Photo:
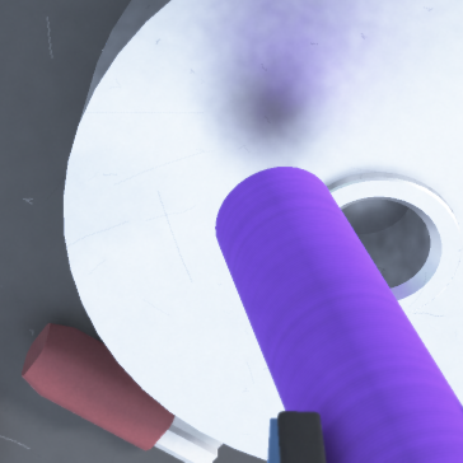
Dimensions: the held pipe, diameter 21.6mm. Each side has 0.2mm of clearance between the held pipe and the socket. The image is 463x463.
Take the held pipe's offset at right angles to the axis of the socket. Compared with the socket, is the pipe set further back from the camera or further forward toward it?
Further forward

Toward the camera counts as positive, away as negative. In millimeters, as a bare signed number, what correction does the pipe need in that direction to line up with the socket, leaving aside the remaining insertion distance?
-21.9

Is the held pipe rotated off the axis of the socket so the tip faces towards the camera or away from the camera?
towards

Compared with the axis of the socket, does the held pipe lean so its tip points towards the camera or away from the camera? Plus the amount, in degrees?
towards, 4 degrees

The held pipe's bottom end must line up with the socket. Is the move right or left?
right

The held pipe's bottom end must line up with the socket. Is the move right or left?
right

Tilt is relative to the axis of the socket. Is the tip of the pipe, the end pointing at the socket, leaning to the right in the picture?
No
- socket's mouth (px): [376, 251]
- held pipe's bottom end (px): [274, 219]
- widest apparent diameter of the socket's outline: 112 px
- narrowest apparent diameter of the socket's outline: 91 px
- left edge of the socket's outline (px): [321, 258]
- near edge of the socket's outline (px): [370, 205]
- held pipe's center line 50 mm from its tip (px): [390, 448]
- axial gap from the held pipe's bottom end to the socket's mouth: 16.0 mm
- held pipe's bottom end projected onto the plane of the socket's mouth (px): [271, 169]
